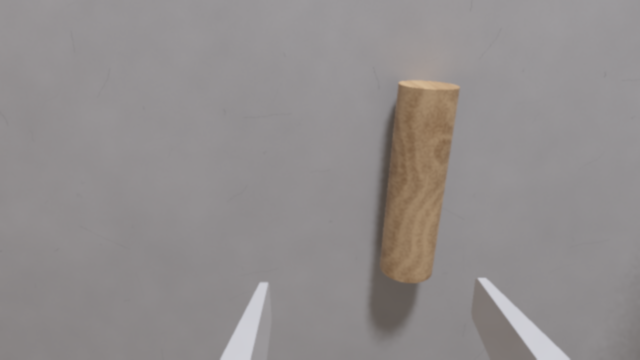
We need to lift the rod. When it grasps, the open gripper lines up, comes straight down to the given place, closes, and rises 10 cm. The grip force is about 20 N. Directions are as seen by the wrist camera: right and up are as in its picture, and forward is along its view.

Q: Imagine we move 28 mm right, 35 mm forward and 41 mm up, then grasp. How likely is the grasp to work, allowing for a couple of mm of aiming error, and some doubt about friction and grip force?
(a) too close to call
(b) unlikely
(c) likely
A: b
